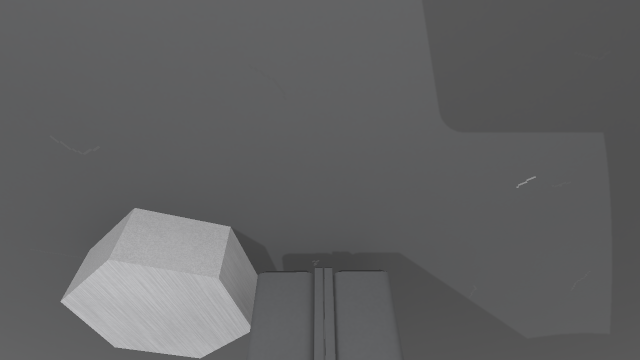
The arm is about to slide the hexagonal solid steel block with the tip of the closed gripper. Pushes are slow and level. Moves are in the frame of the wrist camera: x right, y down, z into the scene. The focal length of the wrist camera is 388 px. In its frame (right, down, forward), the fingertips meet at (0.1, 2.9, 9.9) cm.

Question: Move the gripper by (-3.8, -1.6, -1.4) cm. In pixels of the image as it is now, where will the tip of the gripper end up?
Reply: (152, 236)

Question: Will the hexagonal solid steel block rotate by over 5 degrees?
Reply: Yes.
